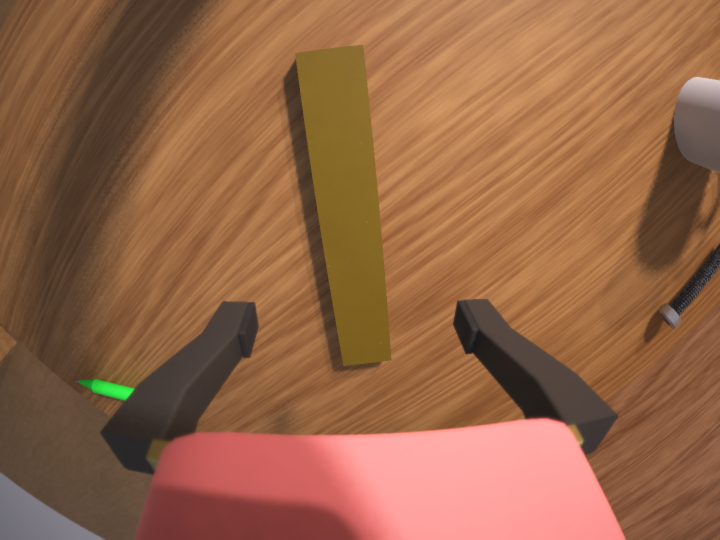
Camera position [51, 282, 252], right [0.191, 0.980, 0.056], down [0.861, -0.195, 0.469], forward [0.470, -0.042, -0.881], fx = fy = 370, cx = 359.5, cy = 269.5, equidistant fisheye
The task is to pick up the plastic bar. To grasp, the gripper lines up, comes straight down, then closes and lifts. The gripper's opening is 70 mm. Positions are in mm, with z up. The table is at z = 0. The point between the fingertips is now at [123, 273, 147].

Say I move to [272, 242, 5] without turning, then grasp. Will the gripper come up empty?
Yes.
